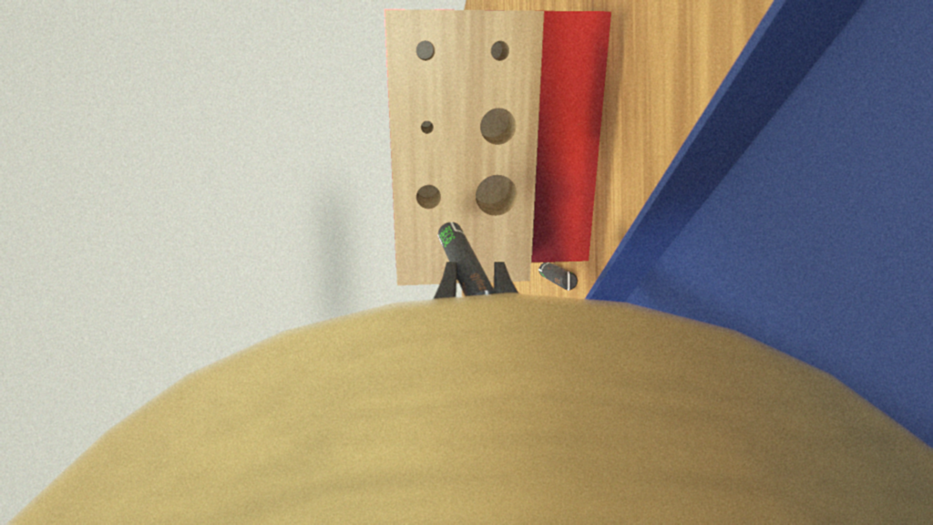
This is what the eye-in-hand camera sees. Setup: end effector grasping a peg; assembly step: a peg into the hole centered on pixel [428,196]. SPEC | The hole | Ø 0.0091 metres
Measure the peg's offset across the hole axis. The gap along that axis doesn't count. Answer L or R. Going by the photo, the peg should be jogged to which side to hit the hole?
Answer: L
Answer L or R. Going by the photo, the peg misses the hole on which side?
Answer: R
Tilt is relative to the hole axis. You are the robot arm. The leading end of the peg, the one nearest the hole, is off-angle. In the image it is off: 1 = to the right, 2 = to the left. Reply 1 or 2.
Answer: 2
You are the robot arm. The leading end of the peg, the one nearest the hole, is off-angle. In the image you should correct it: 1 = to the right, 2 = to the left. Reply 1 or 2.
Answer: 1
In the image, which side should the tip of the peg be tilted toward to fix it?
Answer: Right
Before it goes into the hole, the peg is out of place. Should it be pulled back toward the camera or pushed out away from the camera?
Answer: Pulled back
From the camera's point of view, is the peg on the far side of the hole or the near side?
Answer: The far side
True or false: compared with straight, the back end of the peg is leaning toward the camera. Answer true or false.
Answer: false
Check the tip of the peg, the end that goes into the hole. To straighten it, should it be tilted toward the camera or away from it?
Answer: Away from it
